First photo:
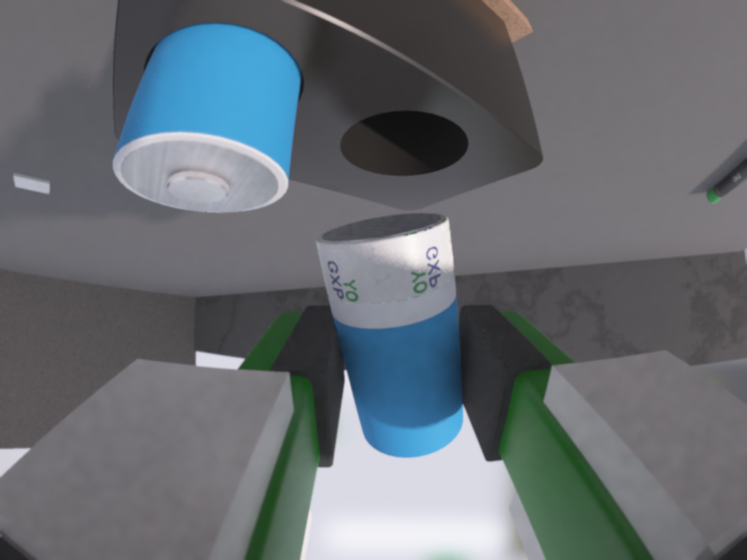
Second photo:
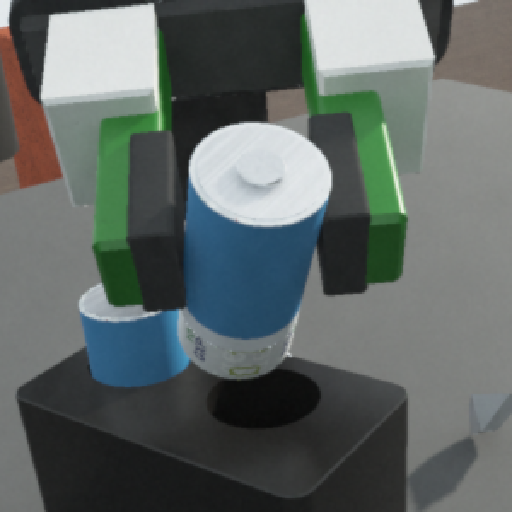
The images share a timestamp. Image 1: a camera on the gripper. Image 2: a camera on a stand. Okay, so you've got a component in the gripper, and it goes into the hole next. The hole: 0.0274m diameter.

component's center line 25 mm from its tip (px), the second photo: (246,260)
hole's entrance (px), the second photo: (263,397)
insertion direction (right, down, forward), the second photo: [0.10, 0.84, 0.53]
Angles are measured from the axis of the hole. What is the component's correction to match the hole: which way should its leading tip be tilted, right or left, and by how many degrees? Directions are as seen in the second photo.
Right, 9 degrees
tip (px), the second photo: (234,332)
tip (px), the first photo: (381,225)
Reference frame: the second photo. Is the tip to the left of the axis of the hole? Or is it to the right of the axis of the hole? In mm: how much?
5 mm left
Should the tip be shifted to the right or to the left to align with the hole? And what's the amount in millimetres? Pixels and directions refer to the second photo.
5 mm right
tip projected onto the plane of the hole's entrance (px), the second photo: (241,398)
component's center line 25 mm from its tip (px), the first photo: (399,338)
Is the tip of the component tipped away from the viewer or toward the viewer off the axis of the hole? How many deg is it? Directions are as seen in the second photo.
27° away
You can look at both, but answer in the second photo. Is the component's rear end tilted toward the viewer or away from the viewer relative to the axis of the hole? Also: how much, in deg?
27° toward
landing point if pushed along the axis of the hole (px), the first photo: (380,147)
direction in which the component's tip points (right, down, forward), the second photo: [-0.08, 0.51, 0.85]
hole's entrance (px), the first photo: (404,148)
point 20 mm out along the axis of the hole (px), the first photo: (407,237)
